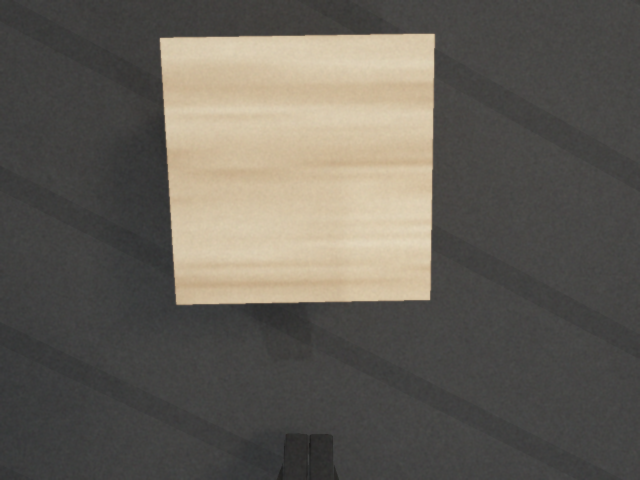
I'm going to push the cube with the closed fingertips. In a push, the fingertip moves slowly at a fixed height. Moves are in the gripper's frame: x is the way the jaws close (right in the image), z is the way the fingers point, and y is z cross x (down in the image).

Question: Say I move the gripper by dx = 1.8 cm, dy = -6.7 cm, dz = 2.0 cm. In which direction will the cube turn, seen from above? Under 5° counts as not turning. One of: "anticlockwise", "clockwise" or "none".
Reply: anticlockwise

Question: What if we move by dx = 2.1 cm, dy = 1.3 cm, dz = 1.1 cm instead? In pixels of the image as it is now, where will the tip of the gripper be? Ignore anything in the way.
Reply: (378, 446)
